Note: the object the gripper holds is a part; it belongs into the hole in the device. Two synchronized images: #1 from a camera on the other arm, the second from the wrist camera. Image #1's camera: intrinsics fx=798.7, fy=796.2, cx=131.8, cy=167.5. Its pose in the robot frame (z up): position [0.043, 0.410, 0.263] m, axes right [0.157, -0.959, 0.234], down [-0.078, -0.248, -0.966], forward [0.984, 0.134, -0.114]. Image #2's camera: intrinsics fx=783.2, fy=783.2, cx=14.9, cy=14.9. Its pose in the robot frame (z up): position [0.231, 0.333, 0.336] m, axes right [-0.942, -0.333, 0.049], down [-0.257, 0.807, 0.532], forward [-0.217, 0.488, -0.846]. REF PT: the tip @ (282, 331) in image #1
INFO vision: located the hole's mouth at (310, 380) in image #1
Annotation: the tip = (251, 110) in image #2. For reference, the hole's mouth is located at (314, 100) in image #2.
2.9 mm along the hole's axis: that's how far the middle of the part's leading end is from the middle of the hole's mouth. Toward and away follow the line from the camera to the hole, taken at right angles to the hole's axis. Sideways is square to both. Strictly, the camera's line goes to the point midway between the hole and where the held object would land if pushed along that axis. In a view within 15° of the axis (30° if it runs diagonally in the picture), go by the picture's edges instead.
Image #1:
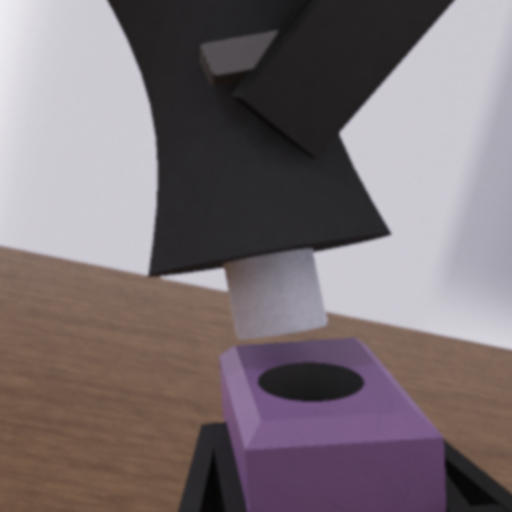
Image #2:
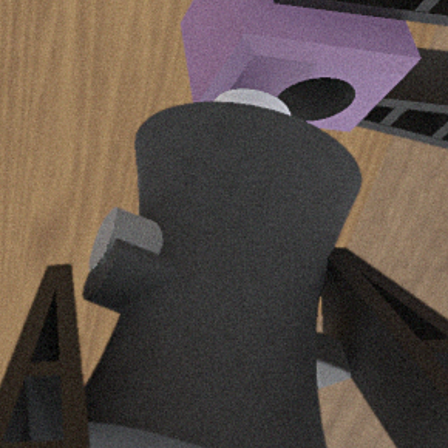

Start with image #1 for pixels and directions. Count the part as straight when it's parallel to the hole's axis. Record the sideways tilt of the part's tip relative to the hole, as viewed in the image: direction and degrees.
Right, 8°

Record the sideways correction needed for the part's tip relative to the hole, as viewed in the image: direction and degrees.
Left, 8°

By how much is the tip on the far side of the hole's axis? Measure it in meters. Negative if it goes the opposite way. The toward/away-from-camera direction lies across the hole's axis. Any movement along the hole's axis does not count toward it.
+0.0113

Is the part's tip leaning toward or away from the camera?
It's leaning toward the camera.

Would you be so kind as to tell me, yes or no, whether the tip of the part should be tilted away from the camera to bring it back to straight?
Yes
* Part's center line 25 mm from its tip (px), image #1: (249, 165)
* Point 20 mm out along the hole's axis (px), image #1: (302, 231)
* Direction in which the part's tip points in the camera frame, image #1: [0.16, 0.97, -0.18]
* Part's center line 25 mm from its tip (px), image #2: (229, 243)
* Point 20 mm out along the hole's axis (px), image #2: (343, 204)
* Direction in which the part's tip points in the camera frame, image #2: [0.31, -0.75, 0.59]
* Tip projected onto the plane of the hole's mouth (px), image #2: (248, 96)
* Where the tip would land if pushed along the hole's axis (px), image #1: (283, 351)
